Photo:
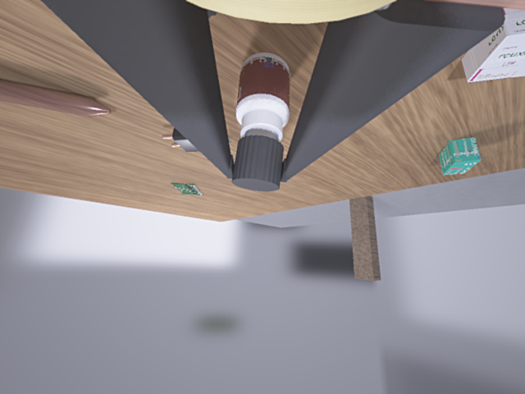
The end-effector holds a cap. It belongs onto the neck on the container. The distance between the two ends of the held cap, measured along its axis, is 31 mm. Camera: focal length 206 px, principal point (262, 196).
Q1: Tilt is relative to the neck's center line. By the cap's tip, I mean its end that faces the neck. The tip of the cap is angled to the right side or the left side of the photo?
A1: It is angled to the right side.
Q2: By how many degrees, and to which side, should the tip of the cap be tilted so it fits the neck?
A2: 4° to the left
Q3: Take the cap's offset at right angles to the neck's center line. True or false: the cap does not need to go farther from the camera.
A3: True
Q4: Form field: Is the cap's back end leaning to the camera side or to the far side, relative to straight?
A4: The back end leans 5° to the far side.
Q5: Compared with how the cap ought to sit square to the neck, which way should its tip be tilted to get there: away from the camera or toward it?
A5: Away from the camera
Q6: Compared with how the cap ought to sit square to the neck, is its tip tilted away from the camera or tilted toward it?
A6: Toward it
